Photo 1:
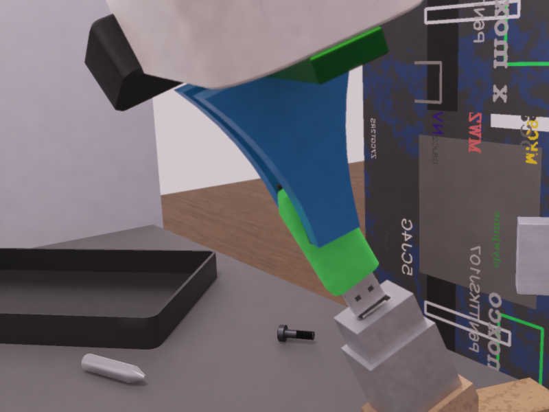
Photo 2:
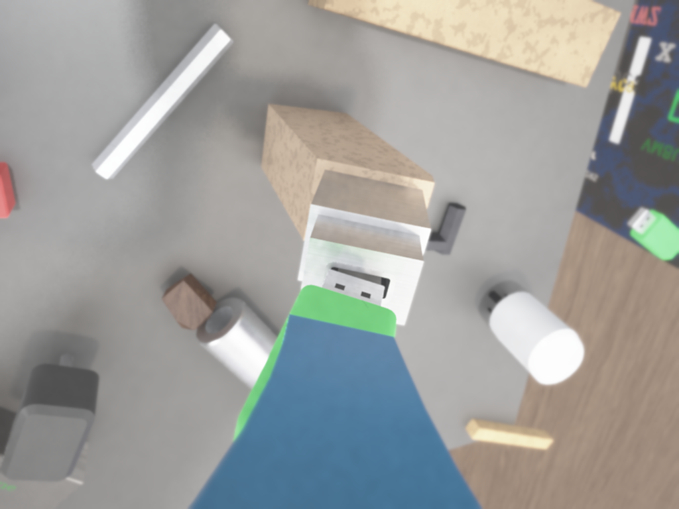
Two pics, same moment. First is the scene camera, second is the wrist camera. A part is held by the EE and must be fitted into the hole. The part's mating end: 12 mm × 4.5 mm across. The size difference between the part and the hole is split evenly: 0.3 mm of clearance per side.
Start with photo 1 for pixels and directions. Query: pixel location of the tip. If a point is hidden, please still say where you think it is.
(368,303)
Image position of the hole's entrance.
(372,305)
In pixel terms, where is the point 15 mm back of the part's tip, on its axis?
(348,269)
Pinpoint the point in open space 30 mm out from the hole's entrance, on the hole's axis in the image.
(337,232)
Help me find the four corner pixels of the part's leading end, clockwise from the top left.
(351,312), (379,290), (386,295), (357,317)
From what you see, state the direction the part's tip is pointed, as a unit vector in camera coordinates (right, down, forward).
[0.49, 0.79, 0.38]
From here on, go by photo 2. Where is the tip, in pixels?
(354,286)
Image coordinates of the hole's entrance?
(358,283)
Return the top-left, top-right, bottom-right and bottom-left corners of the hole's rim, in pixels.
(331,266), (391,278), (385,299), (327,287)
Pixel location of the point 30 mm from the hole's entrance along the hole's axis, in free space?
(348,378)
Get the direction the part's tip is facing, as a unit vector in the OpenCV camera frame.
[0.18, -0.43, 0.88]
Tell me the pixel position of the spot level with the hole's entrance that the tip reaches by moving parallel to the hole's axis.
(354,282)
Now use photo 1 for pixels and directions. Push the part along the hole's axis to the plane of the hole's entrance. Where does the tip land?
(370,307)
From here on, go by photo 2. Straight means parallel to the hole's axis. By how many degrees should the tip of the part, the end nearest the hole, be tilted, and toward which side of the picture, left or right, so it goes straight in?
5° to the left
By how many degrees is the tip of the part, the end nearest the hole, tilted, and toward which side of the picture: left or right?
5° to the right
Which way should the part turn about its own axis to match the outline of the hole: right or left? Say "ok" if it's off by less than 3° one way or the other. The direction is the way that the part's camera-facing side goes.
Left
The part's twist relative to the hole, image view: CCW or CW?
CW
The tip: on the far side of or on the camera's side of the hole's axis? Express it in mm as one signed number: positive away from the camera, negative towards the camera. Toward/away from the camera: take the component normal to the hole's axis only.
-0.1
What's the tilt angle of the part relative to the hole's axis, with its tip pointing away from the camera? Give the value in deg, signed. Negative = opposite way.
0
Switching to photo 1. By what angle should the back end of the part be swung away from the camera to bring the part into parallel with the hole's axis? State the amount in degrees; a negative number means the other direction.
2
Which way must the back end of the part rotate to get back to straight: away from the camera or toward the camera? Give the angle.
Away from the camera, 2°
